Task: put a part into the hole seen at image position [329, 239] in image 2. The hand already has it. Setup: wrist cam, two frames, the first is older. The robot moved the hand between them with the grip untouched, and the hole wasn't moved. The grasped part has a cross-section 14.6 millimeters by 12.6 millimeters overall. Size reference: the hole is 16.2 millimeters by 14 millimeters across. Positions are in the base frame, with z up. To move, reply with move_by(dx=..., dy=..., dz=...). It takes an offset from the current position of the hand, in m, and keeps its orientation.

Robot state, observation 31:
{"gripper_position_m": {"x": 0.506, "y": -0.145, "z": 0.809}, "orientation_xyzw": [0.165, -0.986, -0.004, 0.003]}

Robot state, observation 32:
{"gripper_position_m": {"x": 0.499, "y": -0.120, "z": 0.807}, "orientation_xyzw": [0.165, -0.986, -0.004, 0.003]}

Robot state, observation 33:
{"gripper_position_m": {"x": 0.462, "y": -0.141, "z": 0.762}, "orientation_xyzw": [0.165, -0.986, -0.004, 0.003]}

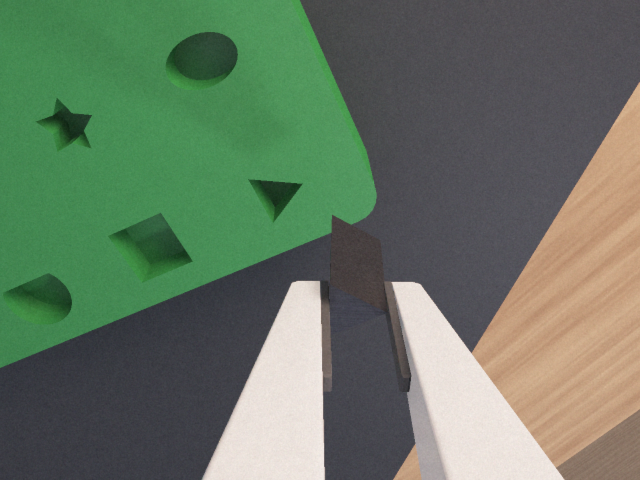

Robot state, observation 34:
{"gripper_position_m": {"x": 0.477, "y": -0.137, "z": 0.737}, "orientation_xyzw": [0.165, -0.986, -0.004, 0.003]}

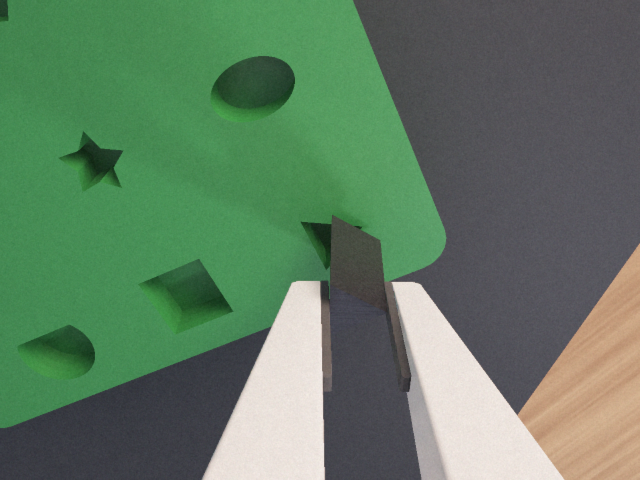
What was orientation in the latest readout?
[0.165, -0.986, -0.004, 0.003]

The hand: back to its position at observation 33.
move_by(dx=-0.015, dy=-0.004, dz=0.025)

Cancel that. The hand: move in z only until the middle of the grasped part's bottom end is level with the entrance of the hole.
move_by(dx=0.000, dy=0.000, dz=-0.003)
